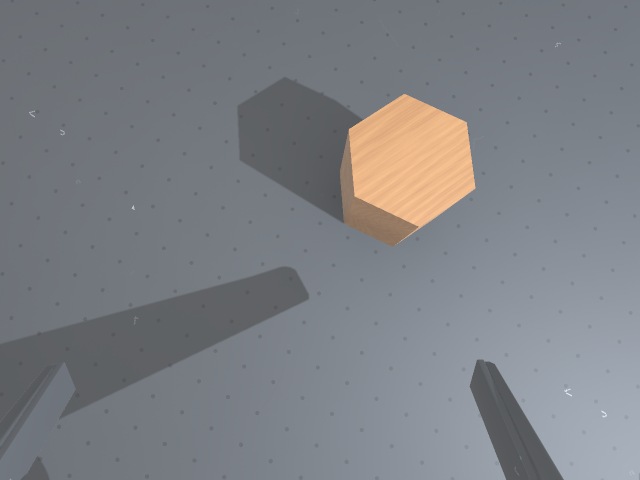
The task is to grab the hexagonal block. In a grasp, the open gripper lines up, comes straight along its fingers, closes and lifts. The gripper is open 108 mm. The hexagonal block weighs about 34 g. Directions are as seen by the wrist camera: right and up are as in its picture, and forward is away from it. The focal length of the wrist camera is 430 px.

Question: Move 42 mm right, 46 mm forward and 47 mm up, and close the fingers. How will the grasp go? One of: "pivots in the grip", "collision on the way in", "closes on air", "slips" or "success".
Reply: success
